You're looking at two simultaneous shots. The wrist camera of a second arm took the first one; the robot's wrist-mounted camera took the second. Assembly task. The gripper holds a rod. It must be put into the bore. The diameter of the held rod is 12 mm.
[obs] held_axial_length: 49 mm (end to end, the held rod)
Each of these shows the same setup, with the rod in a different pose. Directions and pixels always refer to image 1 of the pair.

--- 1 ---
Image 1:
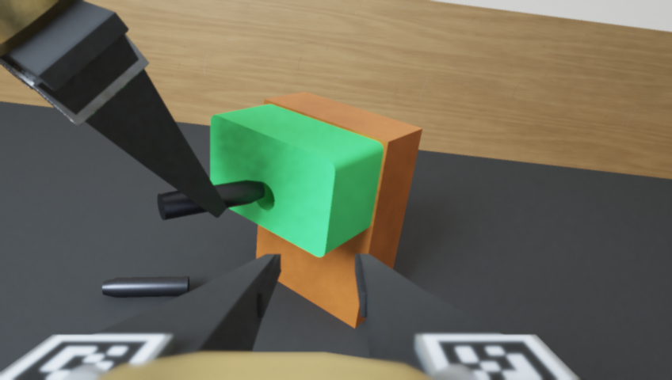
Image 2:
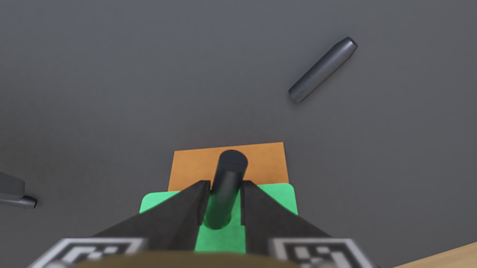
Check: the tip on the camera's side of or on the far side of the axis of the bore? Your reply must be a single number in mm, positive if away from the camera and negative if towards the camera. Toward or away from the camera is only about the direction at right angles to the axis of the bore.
-3.1

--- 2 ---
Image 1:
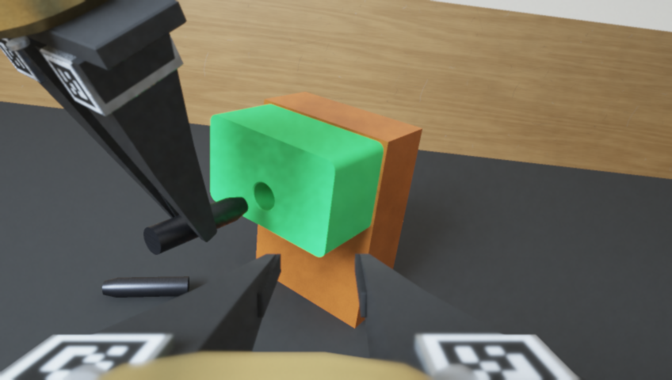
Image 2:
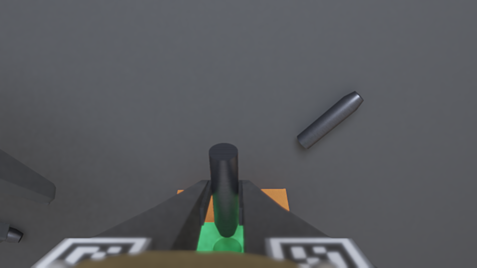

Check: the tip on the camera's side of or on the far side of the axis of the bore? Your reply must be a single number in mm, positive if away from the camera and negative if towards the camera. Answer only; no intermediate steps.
0.3

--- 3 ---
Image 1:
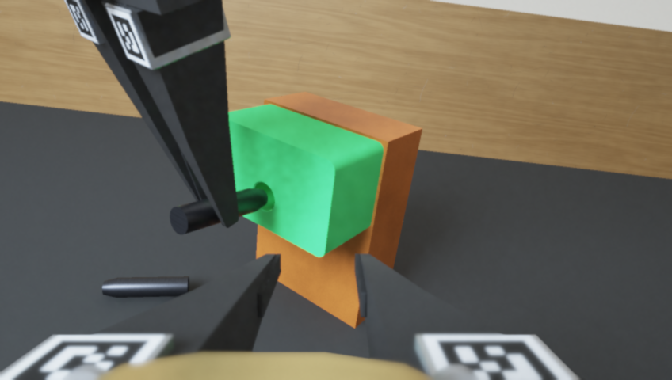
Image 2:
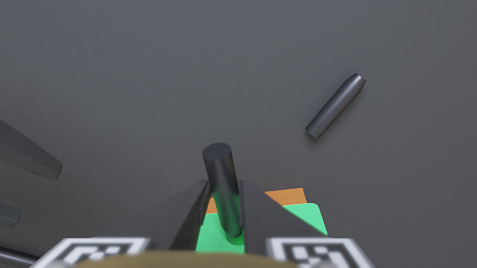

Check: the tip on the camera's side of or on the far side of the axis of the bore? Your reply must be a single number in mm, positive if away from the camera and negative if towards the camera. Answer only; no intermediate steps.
-3.2
